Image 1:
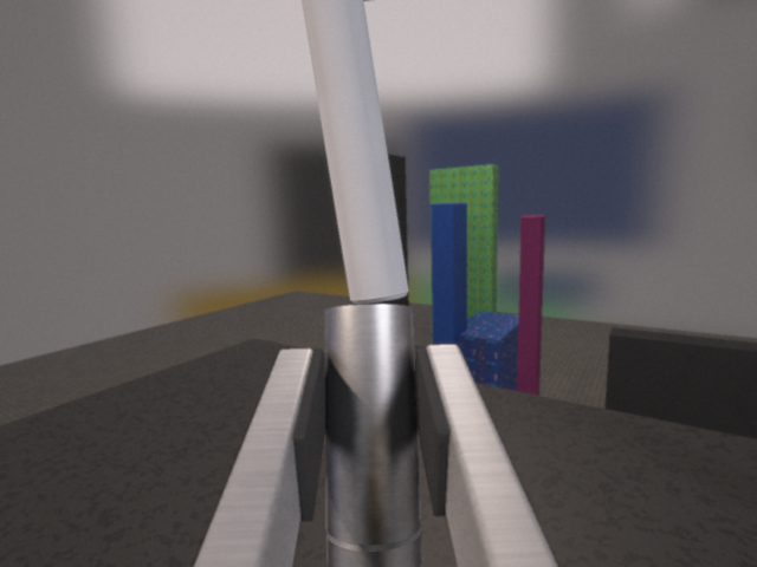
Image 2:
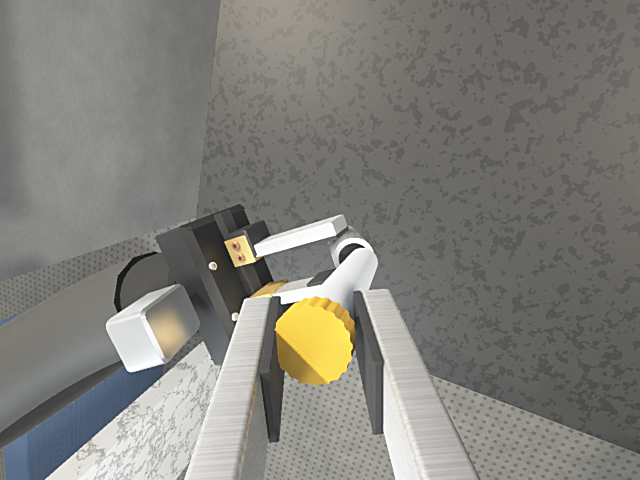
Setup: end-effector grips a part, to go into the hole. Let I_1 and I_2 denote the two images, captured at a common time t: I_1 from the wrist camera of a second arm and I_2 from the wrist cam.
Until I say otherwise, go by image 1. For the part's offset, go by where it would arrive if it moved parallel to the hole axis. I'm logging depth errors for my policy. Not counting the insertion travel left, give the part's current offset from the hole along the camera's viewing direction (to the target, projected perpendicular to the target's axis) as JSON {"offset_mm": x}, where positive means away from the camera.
{"offset_mm": 3.6}
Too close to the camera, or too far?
Too far.
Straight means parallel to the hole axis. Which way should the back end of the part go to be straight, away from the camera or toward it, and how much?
Away from the camera, 13 degrees.
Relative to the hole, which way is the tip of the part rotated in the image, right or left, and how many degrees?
Right, 8 degrees
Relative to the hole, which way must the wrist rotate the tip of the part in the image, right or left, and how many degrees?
Left, 8 degrees
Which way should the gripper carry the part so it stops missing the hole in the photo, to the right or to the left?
It should carry it to the left.
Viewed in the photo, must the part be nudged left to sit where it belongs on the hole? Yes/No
Yes
